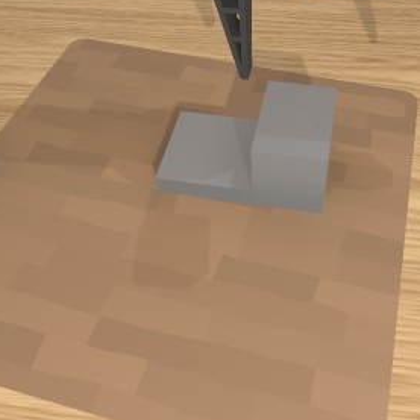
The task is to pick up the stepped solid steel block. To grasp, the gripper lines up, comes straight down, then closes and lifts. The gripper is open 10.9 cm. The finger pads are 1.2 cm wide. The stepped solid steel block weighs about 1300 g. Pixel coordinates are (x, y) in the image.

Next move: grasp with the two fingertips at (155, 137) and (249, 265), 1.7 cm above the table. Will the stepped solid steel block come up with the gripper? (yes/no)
no
